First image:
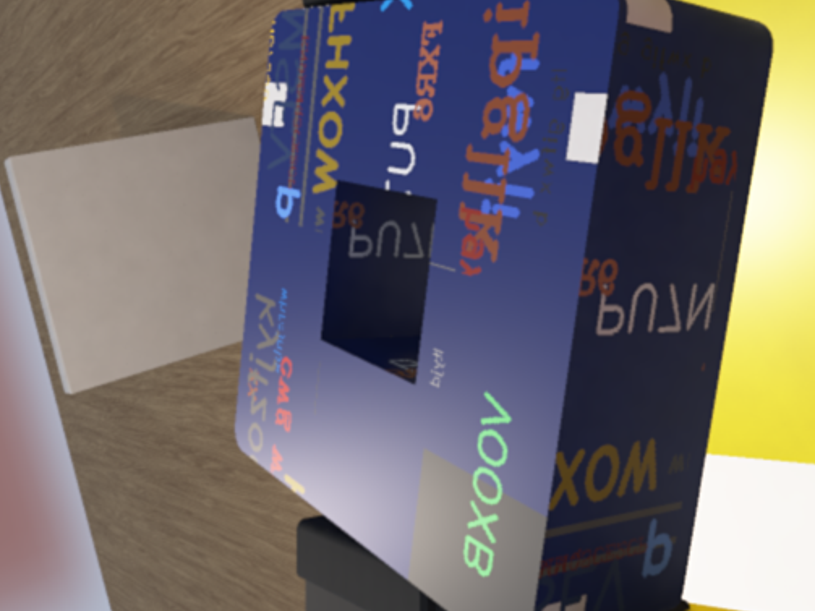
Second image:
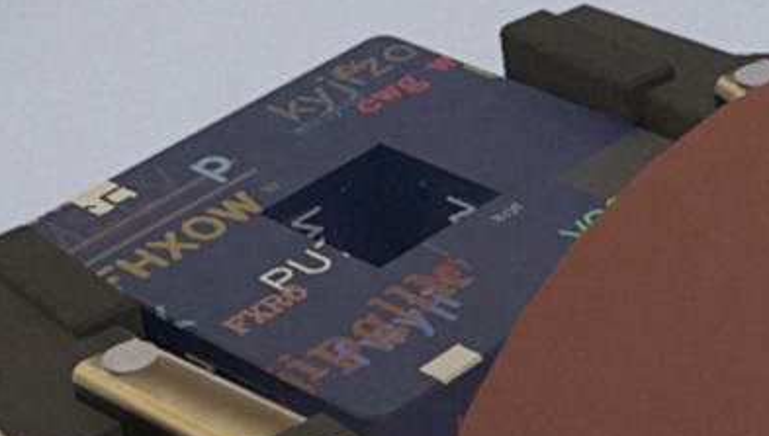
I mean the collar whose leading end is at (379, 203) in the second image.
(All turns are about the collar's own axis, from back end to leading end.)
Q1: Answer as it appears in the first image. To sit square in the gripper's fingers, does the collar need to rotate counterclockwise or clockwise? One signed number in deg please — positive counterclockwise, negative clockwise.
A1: 10

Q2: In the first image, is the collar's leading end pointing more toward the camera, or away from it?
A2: Away

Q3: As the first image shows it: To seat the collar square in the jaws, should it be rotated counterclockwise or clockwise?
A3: Counterclockwise
